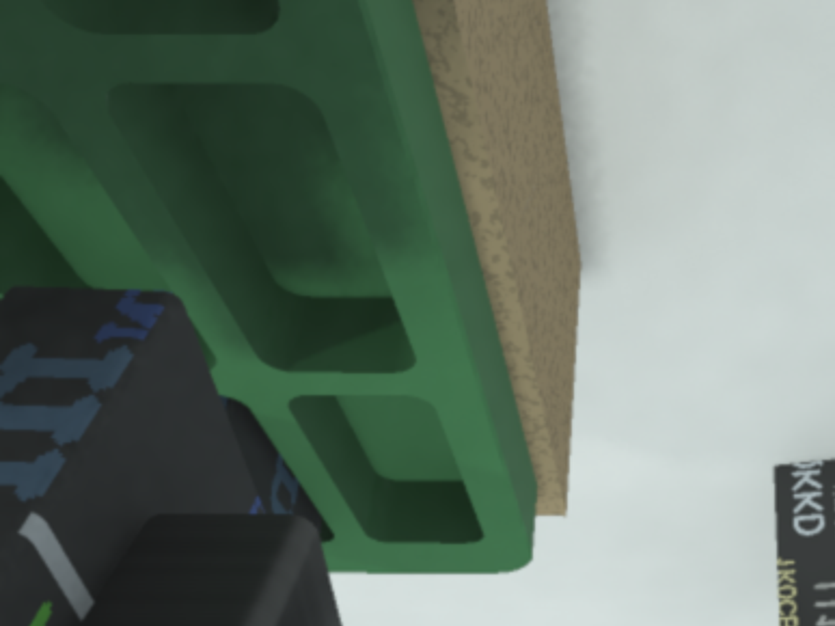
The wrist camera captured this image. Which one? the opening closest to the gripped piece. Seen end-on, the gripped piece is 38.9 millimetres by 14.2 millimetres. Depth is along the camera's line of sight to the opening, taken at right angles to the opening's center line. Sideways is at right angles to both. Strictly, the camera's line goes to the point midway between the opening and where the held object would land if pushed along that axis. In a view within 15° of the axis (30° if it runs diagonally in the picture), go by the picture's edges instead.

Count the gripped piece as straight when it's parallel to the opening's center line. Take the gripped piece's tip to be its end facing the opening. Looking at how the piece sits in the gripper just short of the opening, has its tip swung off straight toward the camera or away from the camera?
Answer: Its tip has swung 15° away from the camera.

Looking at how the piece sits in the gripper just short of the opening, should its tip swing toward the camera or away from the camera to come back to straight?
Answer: Its tip should swing 15° toward the camera.

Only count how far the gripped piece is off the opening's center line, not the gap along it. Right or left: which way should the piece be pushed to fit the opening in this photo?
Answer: It should be pushed to the right.

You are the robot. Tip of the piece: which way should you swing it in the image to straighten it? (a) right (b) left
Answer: b

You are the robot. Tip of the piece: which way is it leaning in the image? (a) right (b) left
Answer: a

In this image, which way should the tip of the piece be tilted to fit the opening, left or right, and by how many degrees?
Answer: Left, 10 degrees
